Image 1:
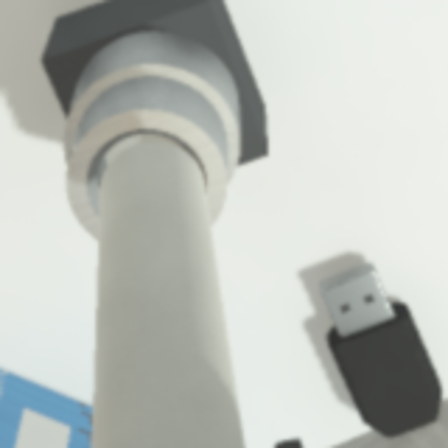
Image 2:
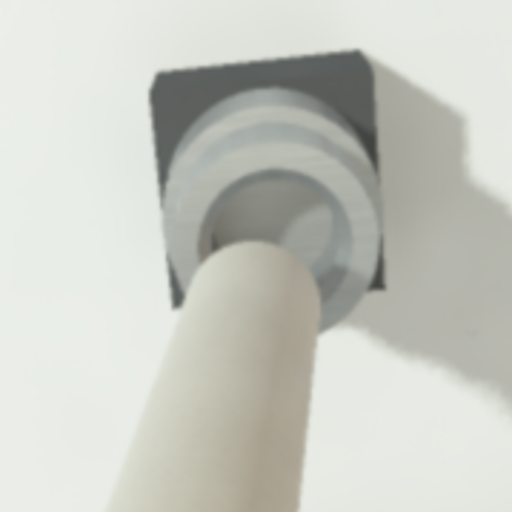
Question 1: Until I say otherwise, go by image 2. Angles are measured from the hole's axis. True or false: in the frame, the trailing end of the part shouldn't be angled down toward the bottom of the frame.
True

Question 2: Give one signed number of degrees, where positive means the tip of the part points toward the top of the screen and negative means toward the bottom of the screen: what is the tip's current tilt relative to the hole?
2.1

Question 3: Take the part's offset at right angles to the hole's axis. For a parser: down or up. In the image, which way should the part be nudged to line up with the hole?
up

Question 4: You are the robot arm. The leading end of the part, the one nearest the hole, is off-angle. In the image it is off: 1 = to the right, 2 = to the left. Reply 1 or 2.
1

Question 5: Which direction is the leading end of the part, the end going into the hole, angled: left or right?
right

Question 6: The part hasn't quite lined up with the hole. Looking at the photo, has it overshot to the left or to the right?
It has overshot to the left.

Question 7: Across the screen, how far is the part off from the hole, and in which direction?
2.7 mm to the left
